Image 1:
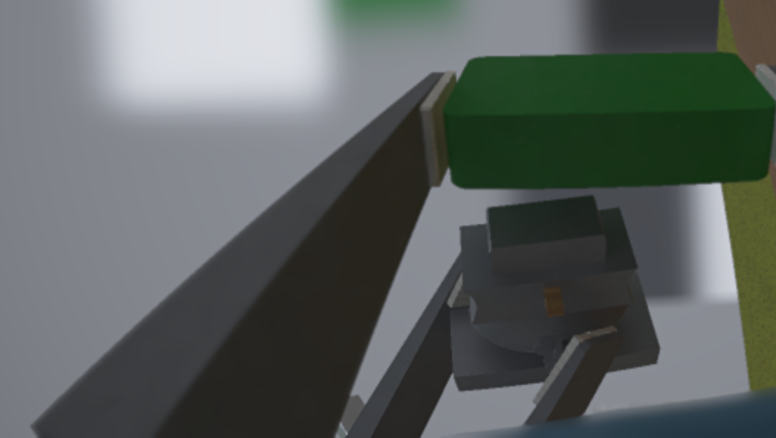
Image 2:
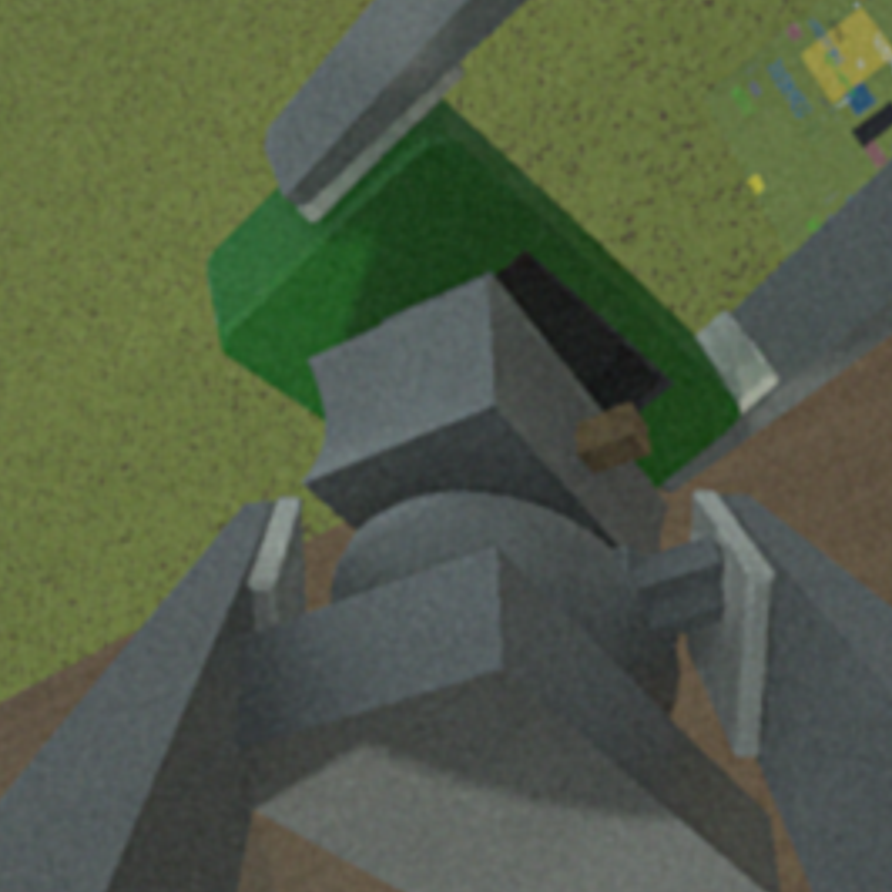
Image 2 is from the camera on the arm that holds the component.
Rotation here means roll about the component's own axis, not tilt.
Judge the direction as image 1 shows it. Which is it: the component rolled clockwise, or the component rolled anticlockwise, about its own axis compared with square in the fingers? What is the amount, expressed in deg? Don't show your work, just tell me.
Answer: Clockwise, 31°
